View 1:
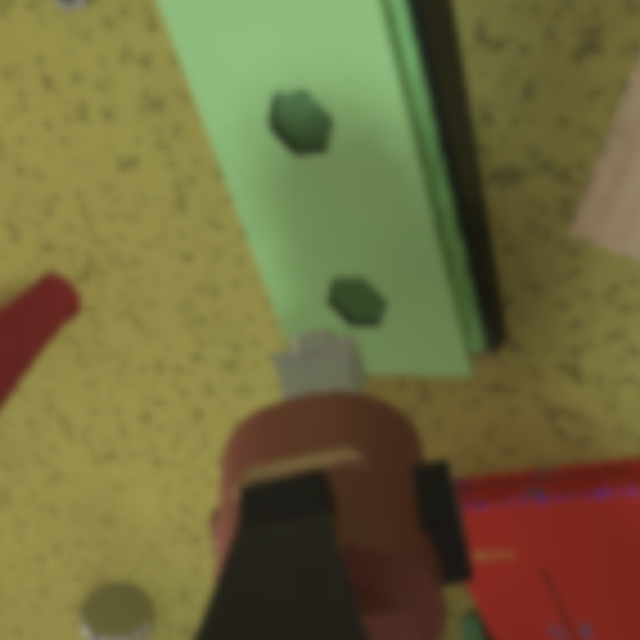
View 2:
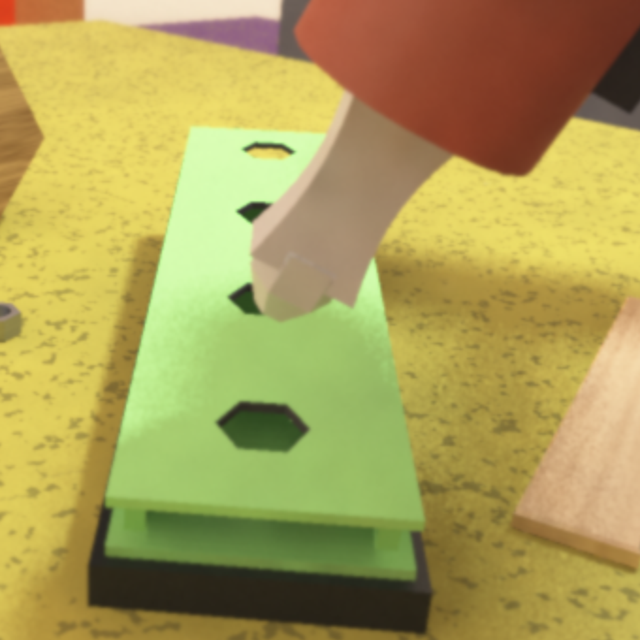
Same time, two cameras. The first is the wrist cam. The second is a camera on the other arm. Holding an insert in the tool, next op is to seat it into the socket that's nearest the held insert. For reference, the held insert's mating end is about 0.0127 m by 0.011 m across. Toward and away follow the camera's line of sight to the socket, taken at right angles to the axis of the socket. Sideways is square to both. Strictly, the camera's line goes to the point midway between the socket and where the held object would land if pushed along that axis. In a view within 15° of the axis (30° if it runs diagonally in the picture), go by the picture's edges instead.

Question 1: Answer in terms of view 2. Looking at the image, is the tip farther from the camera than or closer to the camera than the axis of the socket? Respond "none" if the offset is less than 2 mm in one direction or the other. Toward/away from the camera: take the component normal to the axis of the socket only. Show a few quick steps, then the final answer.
View 2: tip at (272, 309), socket at (262, 425)
View 1: tip at (318, 339), socket at (356, 302)
Let g be the gap along the axis, d the offset away from view 2's camera, and s the offset to the right in view 2
s ≈ 0.0 mm
In view 2 it looks 16.1 mm out along the axis: 0.82 g + 0.57 d = 16.1
In view 1 it looks 9.7 mm out along the axis: 0.7 g - 0.56 d - 0.45 s = 9.7
Solving: g = 16.9 mm, d = 3.9 mm
Answer: farther

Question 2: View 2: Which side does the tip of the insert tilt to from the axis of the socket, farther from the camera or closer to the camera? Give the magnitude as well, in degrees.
1 degree farther
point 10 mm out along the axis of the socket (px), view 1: (337, 332)
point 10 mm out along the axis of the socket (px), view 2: (267, 366)
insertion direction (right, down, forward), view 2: [-0.03, 0.89, 0.45]
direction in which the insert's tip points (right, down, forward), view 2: [-0.45, 0.76, 0.46]
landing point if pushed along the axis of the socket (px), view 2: (264, 410)
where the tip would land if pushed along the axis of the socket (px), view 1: (352, 286)

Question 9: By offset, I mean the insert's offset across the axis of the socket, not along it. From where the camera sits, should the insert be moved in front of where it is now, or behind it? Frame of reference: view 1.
behind
